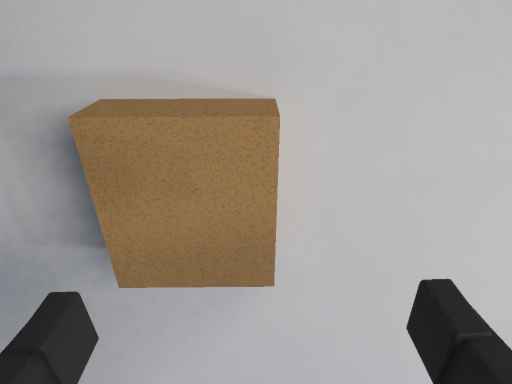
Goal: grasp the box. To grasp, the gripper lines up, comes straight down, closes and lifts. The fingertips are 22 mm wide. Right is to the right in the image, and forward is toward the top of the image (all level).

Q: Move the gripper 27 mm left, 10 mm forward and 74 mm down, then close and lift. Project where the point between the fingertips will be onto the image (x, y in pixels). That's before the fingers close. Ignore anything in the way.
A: (199, 182)

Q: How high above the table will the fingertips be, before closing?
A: 13 mm

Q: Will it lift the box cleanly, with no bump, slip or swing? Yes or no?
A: Yes

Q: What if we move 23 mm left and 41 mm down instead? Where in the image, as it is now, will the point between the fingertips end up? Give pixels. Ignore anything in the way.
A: (198, 236)

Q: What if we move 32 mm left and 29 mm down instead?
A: (174, 254)
